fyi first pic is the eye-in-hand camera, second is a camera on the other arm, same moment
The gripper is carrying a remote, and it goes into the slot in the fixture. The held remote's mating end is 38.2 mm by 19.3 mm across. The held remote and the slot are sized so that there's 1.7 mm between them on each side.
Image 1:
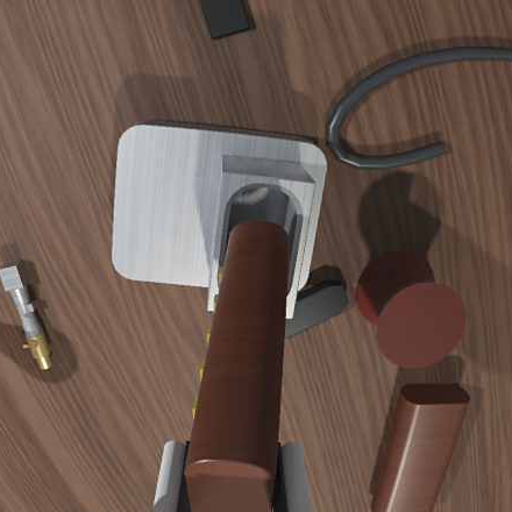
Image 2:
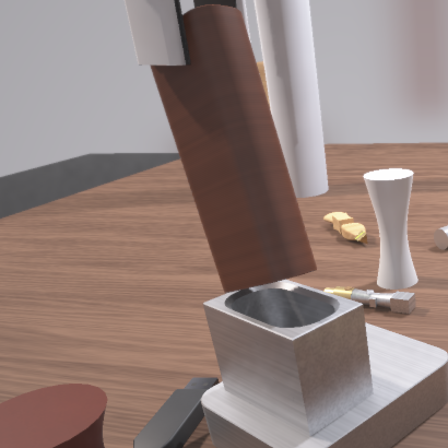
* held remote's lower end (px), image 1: [258, 268]
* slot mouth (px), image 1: [259, 249]
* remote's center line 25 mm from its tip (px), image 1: [252, 321]
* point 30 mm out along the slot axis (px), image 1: [265, 282]
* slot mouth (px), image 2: [281, 302]
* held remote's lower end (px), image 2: [270, 281]
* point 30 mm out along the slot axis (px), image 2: [265, 219]
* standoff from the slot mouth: 7.0 mm
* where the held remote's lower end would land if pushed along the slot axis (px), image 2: [273, 299]
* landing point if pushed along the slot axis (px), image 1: [257, 261]
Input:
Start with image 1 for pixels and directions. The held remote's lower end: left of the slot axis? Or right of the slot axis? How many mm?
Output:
1.5 mm left
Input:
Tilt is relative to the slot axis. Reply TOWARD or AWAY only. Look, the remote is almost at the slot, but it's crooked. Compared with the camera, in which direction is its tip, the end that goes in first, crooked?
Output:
TOWARD
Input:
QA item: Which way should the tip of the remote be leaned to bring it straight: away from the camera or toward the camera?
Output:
The tip should be leaned 17° away from the camera.
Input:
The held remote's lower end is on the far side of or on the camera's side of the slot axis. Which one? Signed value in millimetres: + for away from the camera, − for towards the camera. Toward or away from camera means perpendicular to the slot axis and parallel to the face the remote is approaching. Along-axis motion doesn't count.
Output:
4.1
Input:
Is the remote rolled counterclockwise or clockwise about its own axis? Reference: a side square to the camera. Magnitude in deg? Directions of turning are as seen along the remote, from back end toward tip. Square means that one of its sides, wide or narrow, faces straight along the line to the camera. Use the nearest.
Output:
4° counterclockwise
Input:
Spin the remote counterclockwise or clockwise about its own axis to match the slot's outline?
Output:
clockwise
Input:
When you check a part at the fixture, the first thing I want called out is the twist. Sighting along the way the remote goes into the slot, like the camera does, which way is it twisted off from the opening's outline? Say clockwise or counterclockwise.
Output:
counterclockwise
